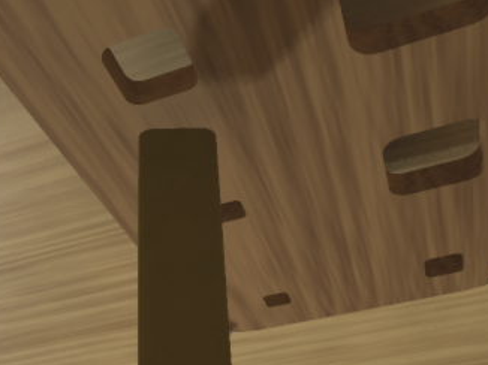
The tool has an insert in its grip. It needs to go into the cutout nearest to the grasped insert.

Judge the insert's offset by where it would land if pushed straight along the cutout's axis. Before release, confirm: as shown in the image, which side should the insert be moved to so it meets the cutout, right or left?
Left

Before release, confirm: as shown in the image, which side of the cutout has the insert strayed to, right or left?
Right

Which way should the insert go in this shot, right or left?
It should go left.

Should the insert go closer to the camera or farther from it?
Closer

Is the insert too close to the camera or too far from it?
Too far

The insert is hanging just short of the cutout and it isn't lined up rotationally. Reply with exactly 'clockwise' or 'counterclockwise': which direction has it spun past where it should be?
clockwise
